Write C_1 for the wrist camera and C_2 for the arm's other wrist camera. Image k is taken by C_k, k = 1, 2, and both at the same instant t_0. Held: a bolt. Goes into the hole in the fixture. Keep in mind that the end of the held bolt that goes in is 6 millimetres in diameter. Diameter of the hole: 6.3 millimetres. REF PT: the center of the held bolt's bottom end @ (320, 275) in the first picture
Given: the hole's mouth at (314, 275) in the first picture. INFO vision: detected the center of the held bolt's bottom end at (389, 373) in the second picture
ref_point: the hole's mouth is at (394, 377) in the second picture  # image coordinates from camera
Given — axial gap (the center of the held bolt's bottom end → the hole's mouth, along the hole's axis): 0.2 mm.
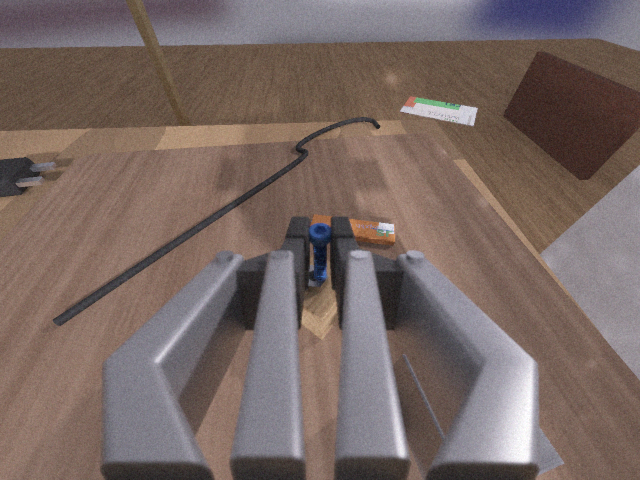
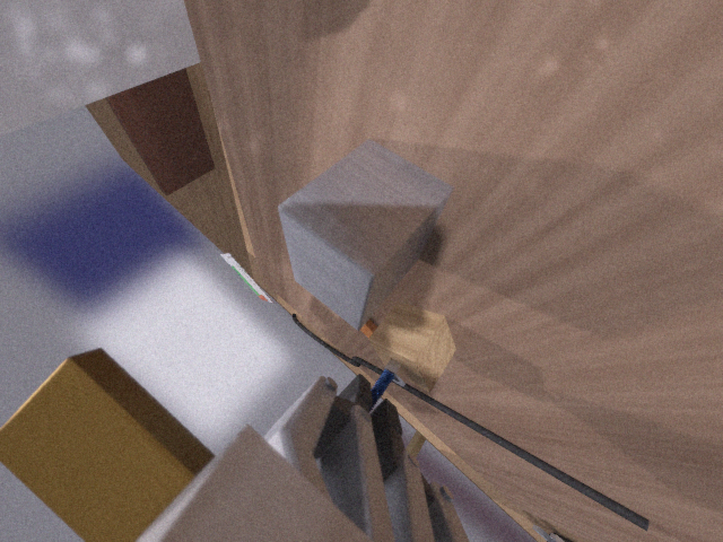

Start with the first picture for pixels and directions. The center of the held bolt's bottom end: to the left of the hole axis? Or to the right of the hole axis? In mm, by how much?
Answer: 2.7 mm right
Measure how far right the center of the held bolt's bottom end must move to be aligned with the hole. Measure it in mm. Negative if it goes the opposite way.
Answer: -2.7
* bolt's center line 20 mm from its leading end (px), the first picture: (320, 248)
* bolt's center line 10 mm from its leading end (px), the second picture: (377, 391)
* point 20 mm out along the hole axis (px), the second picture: (368, 414)
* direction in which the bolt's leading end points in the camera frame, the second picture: [0.62, -0.66, 0.42]
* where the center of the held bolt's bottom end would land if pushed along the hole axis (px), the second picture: (389, 373)
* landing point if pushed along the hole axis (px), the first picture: (320, 275)
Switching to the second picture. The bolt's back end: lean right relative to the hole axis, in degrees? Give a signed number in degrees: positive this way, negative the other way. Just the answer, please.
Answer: 0
